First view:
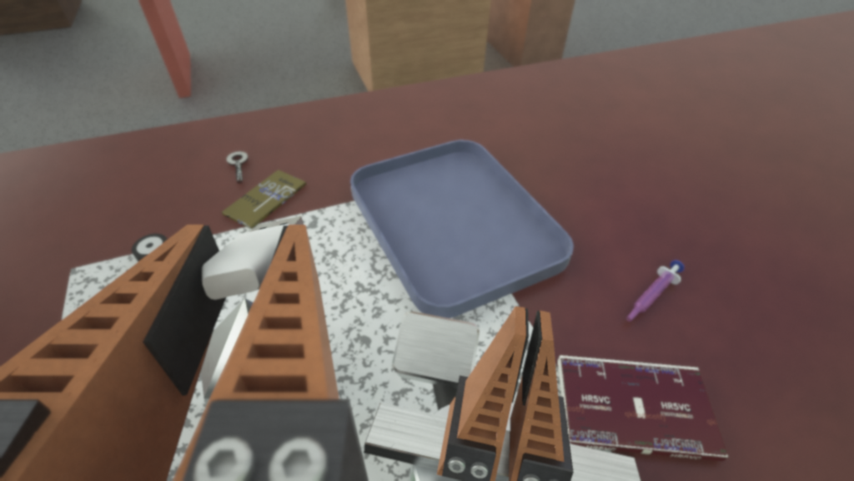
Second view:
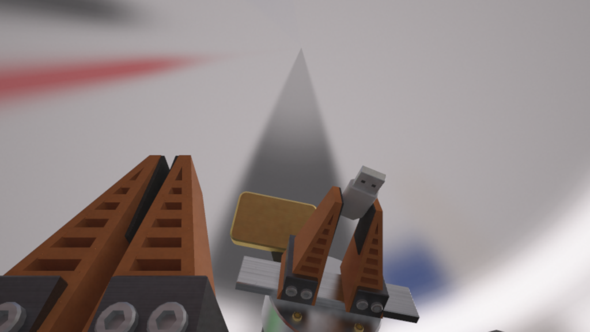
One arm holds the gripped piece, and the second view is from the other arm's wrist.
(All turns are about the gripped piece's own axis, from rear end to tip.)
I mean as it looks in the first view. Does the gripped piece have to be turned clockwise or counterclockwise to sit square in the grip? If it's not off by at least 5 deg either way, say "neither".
clockwise
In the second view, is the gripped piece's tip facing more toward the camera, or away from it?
toward
